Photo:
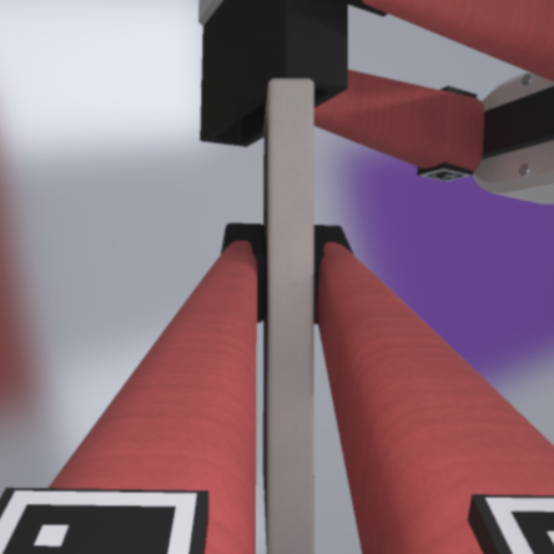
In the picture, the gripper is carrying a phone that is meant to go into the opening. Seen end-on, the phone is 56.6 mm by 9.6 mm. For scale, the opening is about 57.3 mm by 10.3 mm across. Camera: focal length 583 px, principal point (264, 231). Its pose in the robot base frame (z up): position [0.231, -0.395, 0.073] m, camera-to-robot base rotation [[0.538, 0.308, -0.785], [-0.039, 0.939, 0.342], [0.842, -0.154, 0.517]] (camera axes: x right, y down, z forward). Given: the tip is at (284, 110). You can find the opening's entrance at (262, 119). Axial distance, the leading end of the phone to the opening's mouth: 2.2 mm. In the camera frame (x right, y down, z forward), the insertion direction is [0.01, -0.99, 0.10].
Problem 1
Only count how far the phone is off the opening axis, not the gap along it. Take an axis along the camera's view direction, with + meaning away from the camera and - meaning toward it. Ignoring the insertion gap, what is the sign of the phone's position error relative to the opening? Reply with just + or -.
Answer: -

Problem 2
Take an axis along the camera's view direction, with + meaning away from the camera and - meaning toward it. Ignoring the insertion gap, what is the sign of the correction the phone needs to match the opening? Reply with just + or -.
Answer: +

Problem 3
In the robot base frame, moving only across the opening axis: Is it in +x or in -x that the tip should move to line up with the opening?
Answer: -x

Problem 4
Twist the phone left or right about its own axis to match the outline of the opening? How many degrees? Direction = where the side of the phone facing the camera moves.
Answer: 22.9° right

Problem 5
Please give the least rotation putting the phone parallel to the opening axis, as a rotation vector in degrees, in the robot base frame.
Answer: [-3, 0, -3]

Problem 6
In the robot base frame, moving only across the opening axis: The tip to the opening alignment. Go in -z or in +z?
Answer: +z

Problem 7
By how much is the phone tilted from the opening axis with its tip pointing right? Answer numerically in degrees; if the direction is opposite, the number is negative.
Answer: -0.6

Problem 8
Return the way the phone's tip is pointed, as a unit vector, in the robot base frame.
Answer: [-0.33, -0.93, 0.17]

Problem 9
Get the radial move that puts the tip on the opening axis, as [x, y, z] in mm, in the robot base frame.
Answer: [-14.7, 6.9, 3.0]

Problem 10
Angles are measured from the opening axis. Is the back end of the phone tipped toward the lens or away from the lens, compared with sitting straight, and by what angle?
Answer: Away from the lens, 3.9°

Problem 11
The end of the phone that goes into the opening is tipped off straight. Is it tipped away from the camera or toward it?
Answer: toward

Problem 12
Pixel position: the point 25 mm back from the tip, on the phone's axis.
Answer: (284, 207)

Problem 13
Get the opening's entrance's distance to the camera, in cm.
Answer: 16.8 cm

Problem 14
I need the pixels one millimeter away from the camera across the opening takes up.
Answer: 1.0

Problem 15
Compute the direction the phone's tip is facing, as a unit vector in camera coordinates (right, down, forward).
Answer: [0.00, -1.00, 0.03]

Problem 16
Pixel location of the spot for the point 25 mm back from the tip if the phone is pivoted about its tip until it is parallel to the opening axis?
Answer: (283, 207)

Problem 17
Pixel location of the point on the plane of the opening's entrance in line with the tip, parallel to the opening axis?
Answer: (284, 102)
